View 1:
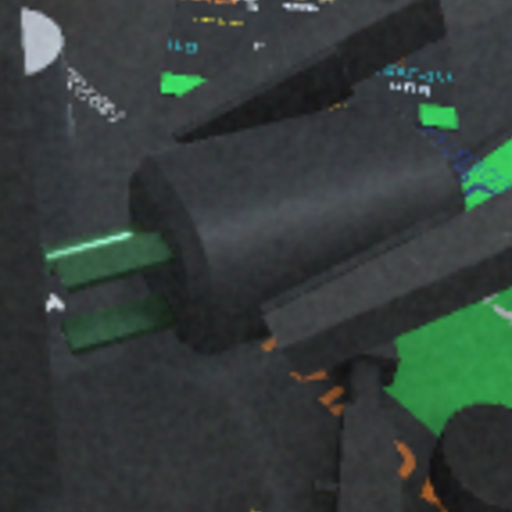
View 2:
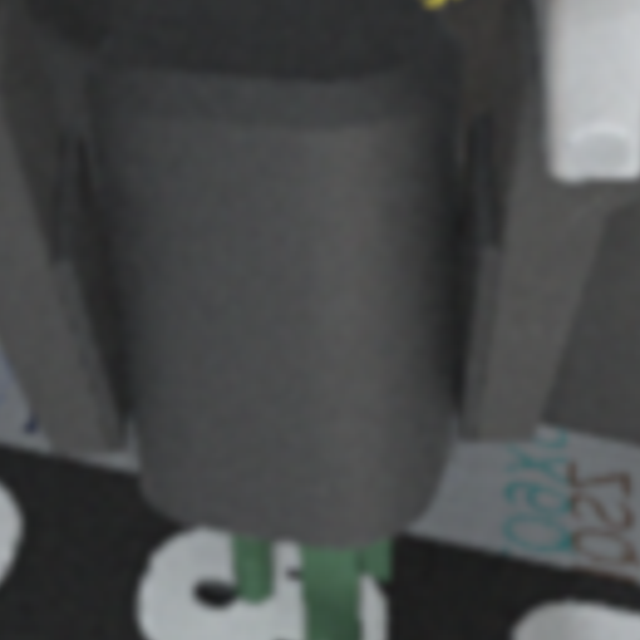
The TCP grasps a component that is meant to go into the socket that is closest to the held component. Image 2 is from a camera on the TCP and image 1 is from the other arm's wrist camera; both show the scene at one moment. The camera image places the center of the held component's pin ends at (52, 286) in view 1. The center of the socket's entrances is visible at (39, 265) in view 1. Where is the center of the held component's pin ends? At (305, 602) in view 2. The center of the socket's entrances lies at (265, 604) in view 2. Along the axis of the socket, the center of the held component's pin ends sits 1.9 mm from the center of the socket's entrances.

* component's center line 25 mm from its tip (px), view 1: (203, 245)
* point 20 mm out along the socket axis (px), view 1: (165, 256)
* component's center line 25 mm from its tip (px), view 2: (295, 415)
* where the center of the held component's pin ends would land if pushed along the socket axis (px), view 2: (302, 614)
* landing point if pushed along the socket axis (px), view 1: (40, 287)
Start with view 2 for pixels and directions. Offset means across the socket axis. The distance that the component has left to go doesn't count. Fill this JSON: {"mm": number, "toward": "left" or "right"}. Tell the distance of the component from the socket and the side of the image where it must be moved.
{"mm": 4, "toward": "left"}
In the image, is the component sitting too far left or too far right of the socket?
Right
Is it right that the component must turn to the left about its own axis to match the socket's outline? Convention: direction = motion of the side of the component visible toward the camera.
no
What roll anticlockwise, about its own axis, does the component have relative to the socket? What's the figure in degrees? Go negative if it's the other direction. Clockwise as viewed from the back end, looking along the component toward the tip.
-10.3
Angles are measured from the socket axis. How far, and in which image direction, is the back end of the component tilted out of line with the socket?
12.9° to the left
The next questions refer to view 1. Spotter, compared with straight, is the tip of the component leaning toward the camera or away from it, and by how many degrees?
Toward the camera, 7.7°
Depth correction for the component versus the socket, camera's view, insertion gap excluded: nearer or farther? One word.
farther
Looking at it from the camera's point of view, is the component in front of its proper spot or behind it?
front
